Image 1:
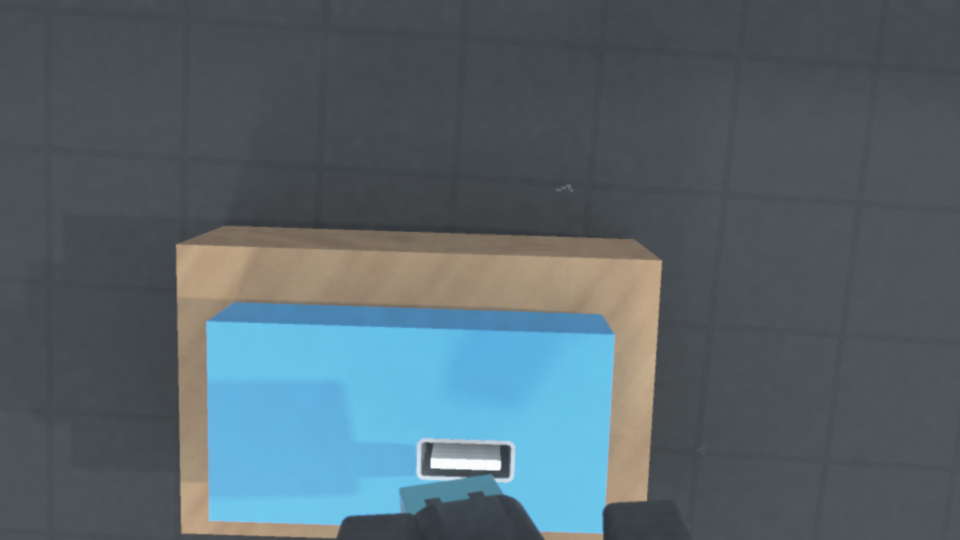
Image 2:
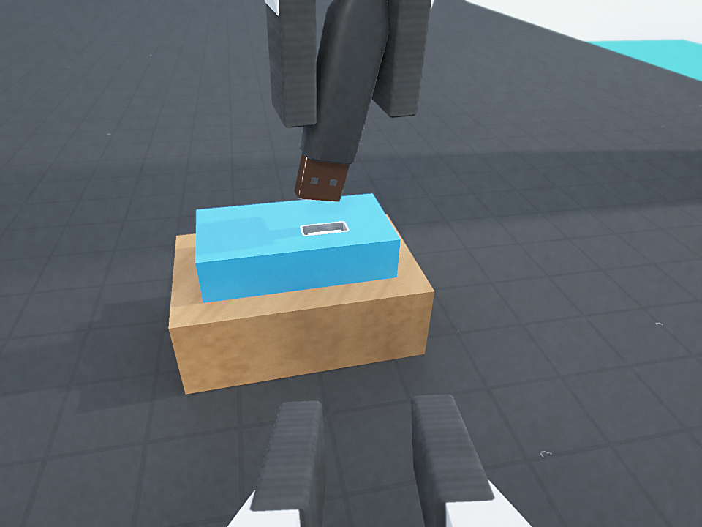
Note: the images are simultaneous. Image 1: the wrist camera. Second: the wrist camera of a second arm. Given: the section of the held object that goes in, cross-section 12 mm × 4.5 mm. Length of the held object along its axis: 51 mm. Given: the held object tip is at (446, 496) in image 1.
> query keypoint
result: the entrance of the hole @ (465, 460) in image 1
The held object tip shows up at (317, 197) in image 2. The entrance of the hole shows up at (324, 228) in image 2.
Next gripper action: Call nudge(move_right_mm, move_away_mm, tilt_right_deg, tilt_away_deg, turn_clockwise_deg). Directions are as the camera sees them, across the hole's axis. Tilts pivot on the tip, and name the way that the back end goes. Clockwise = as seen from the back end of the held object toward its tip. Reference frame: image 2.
nudge(2.0, 1.2, -13, -3, 5)
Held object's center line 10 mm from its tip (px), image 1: (463, 531)
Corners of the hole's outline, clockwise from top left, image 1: (421, 441), (511, 444), (510, 478), (420, 475)
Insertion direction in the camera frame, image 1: [0.00, -0.15, 0.99]
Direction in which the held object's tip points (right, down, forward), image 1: [-0.23, -0.15, 0.96]
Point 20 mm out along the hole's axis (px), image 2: (323, 162)
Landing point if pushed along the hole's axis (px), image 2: (317, 230)
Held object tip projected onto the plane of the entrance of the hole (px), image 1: (450, 465)
